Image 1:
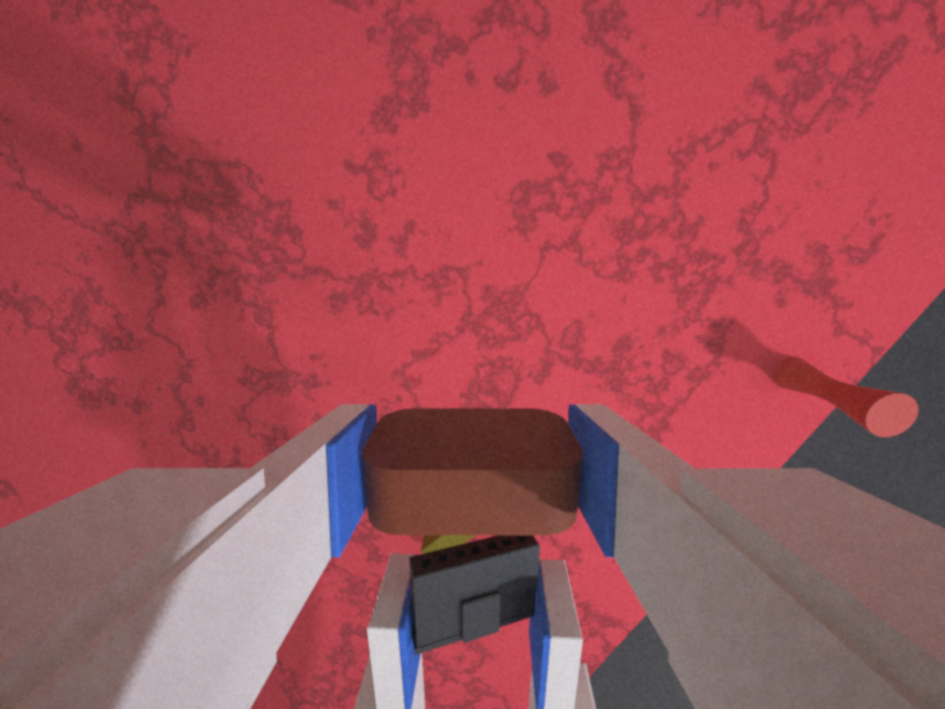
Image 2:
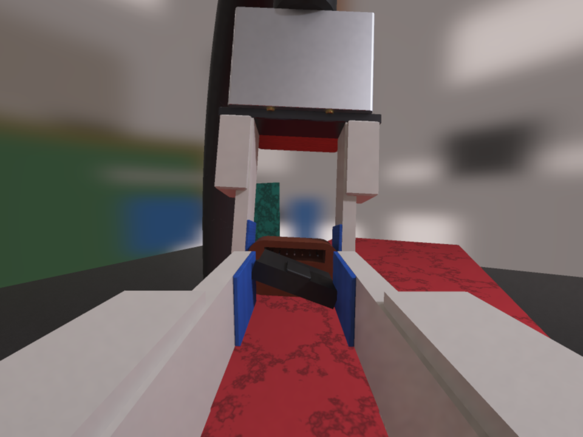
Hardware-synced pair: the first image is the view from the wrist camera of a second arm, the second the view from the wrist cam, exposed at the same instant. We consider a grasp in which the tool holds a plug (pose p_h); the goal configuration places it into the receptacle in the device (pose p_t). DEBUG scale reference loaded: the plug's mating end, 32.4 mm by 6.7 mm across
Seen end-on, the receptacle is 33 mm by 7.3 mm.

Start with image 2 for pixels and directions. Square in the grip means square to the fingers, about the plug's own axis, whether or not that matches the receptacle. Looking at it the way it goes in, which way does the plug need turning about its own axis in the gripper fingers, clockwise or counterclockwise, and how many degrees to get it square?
21° counterclockwise
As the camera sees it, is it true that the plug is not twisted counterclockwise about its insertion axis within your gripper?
Yes
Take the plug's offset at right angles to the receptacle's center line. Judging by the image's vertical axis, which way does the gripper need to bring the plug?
Up
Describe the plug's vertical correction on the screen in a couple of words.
Move it up
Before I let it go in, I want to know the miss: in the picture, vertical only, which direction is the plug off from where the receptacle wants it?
Down
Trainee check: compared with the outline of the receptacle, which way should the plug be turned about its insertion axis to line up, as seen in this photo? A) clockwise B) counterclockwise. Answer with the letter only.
B
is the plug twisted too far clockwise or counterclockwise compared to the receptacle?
clockwise
